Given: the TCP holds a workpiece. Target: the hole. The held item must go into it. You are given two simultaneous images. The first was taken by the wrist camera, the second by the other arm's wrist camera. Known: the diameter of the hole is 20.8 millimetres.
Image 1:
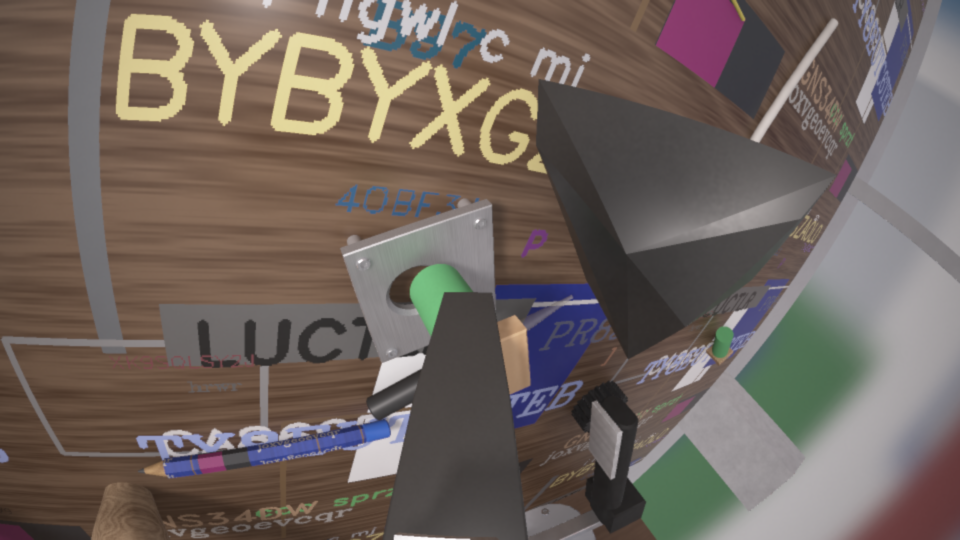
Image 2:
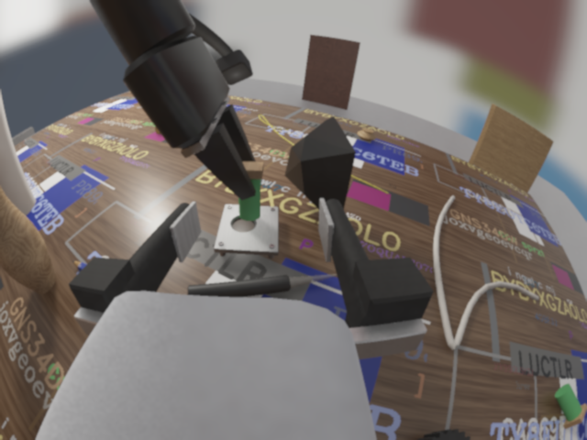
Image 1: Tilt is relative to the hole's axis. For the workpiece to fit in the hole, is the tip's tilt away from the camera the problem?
Yes
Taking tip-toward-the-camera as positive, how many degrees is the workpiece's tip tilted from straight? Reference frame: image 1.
-10 degrees
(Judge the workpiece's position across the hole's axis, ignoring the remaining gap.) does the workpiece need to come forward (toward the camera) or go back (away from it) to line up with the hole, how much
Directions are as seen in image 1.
back, 2.9 mm
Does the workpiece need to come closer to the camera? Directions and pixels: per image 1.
No.
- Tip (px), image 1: (436, 288)
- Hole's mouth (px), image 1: (417, 291)
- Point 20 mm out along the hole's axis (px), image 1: (438, 328)
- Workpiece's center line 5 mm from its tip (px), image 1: (441, 295)
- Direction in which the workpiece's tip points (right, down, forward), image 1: [-0.41, -0.46, 0.79]
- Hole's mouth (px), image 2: (243, 223)
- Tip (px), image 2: (249, 215)
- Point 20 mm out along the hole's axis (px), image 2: (242, 205)
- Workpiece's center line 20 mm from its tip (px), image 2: (249, 195)
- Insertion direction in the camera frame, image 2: [-0.11, 0.75, 0.65]
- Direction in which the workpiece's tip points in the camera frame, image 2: [-0.07, 0.86, 0.51]
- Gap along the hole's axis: 6.0 mm
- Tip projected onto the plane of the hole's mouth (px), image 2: (250, 220)
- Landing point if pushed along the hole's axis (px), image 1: (430, 277)
